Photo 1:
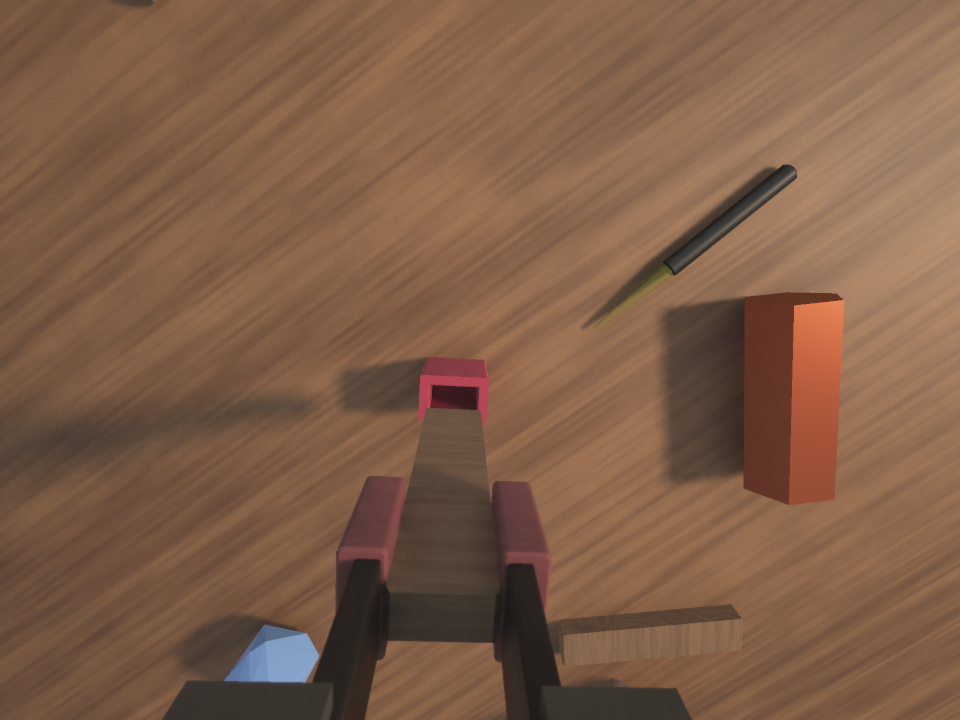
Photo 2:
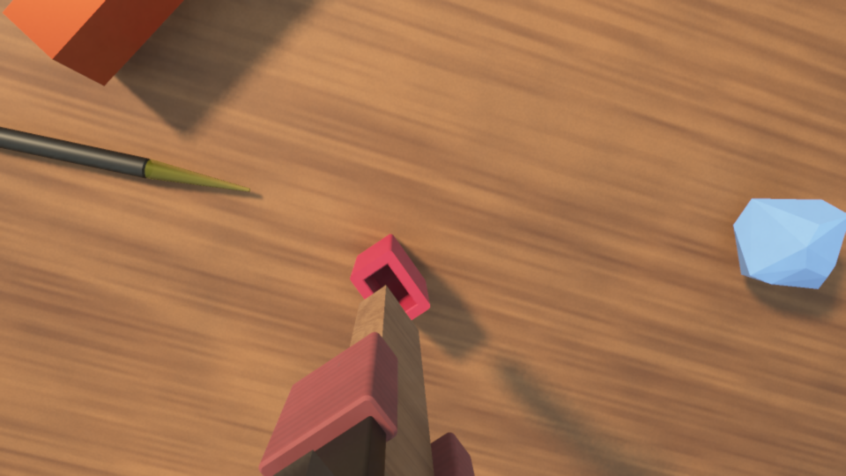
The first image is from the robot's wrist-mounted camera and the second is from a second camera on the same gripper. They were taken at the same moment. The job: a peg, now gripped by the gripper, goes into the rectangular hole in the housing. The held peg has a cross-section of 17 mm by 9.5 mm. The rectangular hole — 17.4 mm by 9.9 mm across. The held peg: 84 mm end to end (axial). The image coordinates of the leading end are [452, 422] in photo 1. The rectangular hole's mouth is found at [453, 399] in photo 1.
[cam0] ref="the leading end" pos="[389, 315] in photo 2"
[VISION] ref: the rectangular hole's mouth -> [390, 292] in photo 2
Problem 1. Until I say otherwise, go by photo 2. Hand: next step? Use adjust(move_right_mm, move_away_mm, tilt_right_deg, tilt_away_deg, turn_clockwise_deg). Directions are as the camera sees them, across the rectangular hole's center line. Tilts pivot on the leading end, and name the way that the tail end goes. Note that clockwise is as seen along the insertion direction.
adjust(0.0, 0.2, 0, 0, 0)
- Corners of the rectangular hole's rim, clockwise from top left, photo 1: [430, 385], [478, 387], [476, 413], [429, 411]
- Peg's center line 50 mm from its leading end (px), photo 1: [448, 502]
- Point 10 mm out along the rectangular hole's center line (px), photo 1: [453, 408]
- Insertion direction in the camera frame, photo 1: [-0.04, -0.20, 0.98]
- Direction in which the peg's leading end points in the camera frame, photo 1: [-0.04, -0.20, 0.98]
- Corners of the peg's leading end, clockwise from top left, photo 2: [362, 302], [385, 287], [415, 328], [393, 343]
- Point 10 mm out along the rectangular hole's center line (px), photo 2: [389, 301]
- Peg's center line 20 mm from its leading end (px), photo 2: [388, 342]
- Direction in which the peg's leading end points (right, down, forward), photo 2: [-0.05, -0.20, 0.98]
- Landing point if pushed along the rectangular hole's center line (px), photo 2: [390, 292]
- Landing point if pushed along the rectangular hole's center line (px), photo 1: [453, 399]
